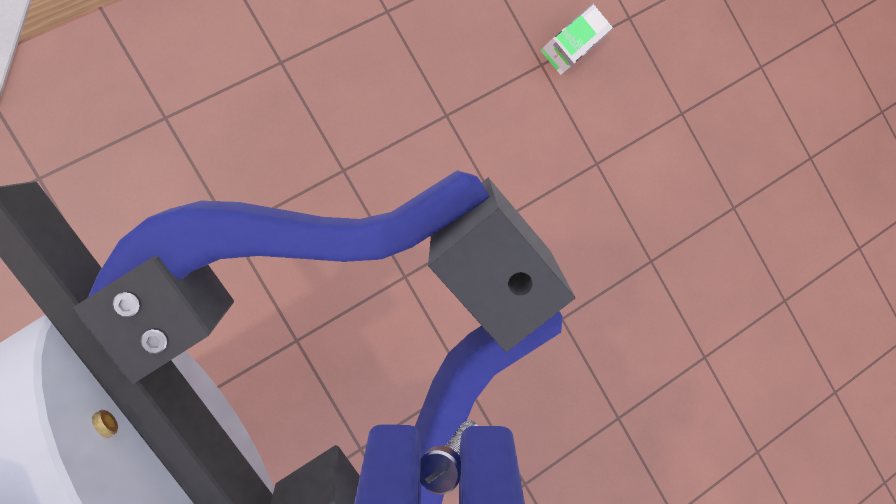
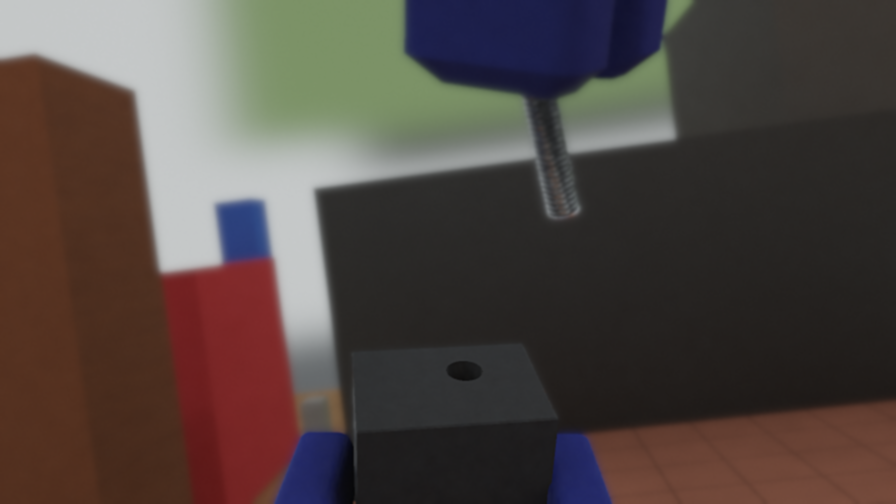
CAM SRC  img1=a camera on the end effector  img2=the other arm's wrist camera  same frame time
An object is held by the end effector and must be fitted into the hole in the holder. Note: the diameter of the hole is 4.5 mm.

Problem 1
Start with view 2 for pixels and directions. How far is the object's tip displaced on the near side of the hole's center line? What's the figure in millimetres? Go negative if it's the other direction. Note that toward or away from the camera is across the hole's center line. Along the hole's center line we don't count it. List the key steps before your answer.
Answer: View 2: tip at [563, 211], hole at [464, 370]
View 1: tip at [470, 429], hole at [520, 283]
Let g be the gap along the axis, d the offset away from view 2's camera, and s the offset to the right in view 2
s ≈ 8.9 mm
In view 2 it looks 14.1 mm out along the axis: 0.84 g + 0.54 d - 0.03 s = 14.1
In view 1 it looks -13.9 mm across the axis (right is positive): 0.99 d + 0.13 s = -13.9
Solving: g = 26.9 mm, d = -15.2 mm
Answer: 15.2
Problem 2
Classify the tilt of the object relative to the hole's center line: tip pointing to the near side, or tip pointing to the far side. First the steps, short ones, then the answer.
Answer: If it were straight, the object would be seen about 71° from end-on
It's seen about 62° from end-on
Its back end leans 71 - 62 = 9° to the near side, so its tip points to the far side
Answer: Far side
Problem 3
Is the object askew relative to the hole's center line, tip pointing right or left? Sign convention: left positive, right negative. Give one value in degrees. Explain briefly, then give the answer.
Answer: Tip at [563, 211]
10 mm back along its center line: [541, 105]
If it were straight, that would be at [575, 97]
The difference has a component of 34.5 px left
At about 12.39 px/mm, that's 34.5 / 12.39 = 2.8 mm
Its back end leans asin(2.8 / 10) = 16° that way, so its tip points right
Answer: -16
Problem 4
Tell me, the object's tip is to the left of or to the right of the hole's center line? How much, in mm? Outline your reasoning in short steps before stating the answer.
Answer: Tip at [563, 211], hole at [464, 370]
Gap along the axis ≈ 26.7 mm
Pushed straight in, it lands at [538, 458]
Its miss has a component of 79.4 px right
Scale that way ≈ 8.96 px/mm
Offset = 79.4 / 8.96 = 8.9 mm
Answer: Right, 8.9 mm
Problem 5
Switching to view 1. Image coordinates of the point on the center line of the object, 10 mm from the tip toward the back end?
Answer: [453, 451]
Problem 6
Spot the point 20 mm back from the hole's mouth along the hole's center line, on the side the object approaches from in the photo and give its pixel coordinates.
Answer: [532, 323]
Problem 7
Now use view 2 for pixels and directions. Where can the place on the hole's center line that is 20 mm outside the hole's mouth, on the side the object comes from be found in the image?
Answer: [472, 217]
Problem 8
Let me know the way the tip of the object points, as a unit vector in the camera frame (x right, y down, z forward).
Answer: [0.26, 0.84, 0.48]
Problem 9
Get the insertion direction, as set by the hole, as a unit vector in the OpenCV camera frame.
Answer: [-0.04, 0.92, 0.39]
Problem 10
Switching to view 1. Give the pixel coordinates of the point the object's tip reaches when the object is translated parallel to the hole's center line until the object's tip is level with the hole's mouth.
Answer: [465, 358]
